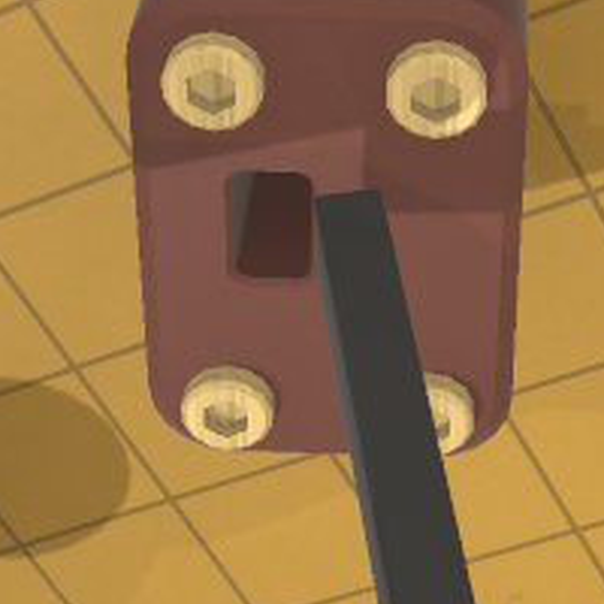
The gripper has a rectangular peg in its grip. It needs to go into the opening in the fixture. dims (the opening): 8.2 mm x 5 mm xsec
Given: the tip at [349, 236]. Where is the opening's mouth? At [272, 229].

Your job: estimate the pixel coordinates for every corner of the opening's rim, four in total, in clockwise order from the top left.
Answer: [229, 173], [311, 176], [312, 283], [234, 280]
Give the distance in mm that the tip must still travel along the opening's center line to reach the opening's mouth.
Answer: 6.1 mm
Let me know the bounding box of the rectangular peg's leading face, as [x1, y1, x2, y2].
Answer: [313, 187, 384, 284]
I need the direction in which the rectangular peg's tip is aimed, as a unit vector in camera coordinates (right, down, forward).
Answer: [-0.20, -0.65, 0.74]
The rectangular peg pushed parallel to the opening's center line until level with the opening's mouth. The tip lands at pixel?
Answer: [356, 177]
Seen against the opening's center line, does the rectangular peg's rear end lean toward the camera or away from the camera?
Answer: away
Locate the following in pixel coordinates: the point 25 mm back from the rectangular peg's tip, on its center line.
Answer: [420, 584]
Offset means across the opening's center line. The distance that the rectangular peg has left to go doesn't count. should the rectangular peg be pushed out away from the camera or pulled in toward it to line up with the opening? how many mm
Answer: pushed out away from the camera, 4.8 mm
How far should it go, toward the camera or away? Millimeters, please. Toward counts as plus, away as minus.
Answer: -4.8 mm
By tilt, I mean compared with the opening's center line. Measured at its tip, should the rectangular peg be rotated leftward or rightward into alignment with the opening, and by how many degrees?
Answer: Rightward, 13.1°
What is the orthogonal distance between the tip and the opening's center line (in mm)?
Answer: 6.7 mm
